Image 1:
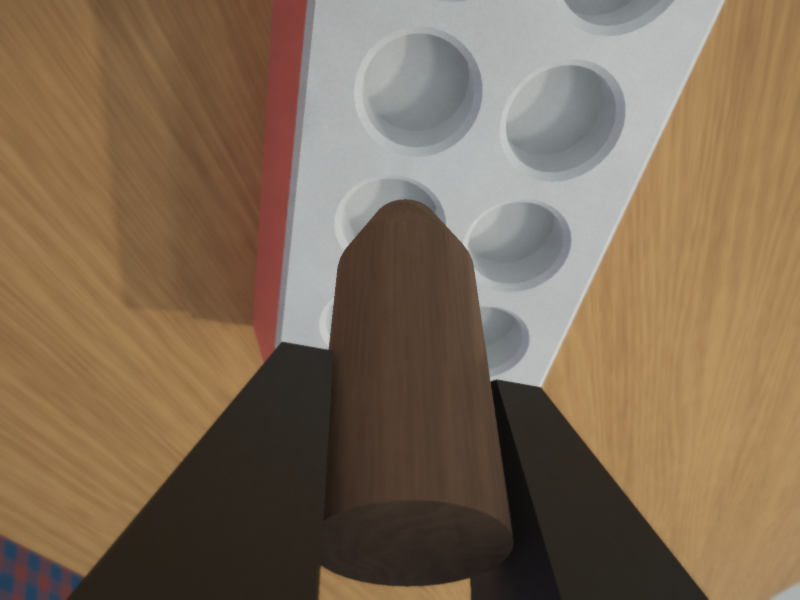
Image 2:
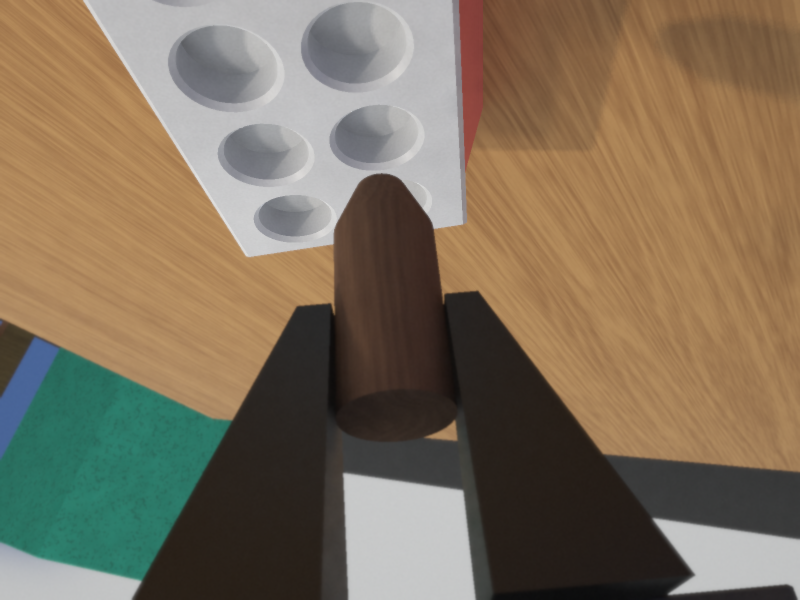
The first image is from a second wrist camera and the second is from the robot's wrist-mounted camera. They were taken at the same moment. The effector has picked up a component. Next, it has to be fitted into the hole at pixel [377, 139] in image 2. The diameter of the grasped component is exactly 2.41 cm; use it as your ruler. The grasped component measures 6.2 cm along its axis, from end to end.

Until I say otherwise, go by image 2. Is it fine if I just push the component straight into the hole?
Not yet. Swing the component's rear end 8 deg away from the camera, pivoting on its tip. Shift the component 1 mm right and 16 mm away from the camera. Then slide it straight in.

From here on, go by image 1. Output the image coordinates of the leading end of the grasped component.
(404, 226)

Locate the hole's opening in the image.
(418, 95)

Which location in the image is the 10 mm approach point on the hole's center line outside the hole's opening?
(420, 111)

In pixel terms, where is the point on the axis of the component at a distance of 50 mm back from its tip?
(408, 457)

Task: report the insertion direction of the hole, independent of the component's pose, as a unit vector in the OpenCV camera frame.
[-0.01, -0.60, 0.80]

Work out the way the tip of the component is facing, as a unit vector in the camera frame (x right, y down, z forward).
[0.00, -0.70, 0.71]

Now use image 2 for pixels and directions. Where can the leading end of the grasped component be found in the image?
(380, 191)

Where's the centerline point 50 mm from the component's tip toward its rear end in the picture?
(393, 364)

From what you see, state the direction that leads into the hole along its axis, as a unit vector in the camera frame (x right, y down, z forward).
[-0.11, -0.88, 0.46]

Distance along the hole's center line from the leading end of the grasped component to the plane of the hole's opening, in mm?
31 mm

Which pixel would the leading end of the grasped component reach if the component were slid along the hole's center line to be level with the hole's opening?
(370, 101)

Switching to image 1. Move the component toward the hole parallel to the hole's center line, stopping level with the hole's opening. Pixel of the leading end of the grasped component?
(402, 161)

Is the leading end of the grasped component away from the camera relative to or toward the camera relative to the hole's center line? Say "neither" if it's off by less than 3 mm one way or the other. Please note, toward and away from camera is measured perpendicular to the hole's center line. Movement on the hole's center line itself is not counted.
Away

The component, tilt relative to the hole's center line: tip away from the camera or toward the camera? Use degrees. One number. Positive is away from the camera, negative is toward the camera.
-8

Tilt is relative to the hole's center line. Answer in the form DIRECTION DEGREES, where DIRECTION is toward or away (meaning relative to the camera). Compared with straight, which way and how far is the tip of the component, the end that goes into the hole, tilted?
toward 8
